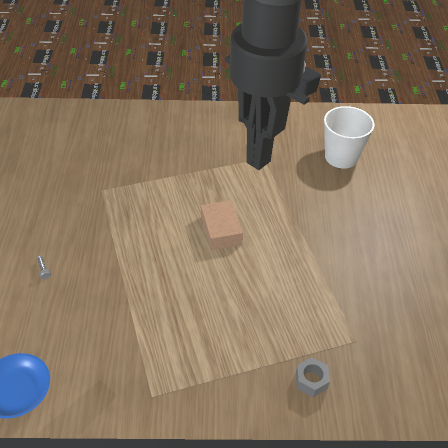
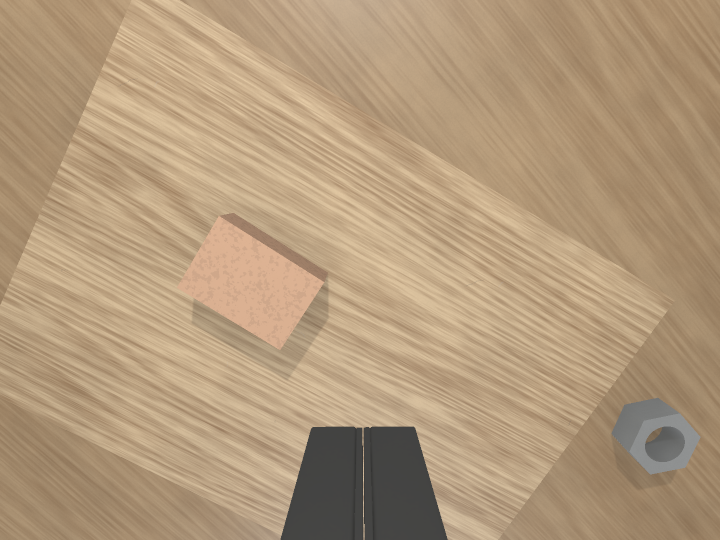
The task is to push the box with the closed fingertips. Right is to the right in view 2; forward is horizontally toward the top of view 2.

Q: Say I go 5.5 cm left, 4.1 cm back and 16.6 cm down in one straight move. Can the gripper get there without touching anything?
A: No
